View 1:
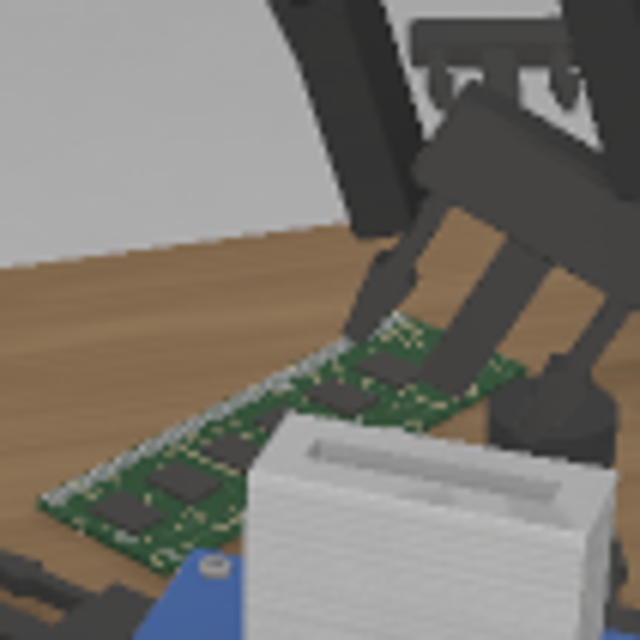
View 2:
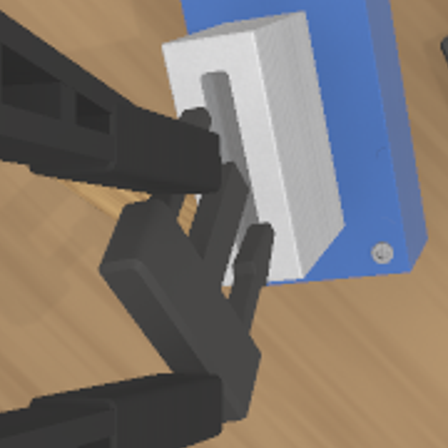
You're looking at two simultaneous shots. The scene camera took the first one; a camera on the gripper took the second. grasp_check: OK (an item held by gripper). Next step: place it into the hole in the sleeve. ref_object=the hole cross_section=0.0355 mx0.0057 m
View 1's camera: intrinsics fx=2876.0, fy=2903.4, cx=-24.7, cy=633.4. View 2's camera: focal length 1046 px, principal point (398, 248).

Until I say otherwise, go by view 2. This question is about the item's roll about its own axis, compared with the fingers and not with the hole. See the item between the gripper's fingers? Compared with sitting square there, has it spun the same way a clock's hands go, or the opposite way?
It has spun the opposite way to a clock's hands, by 11.6°.

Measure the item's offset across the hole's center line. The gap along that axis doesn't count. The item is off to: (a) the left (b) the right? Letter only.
b

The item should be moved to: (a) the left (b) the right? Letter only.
a

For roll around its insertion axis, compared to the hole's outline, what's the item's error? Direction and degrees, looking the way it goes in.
Counterclockwise 5.0°

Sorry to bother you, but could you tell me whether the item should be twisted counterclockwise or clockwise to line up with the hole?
Clockwise

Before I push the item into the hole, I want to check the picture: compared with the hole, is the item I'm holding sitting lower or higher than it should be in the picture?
higher

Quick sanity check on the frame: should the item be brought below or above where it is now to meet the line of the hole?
Below

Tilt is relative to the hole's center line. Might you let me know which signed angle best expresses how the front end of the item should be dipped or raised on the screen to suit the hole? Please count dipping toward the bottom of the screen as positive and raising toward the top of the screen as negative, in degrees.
+26.3°

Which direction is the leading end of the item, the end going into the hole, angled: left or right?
left

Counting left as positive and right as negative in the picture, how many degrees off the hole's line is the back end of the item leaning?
-4.4°

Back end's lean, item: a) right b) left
a
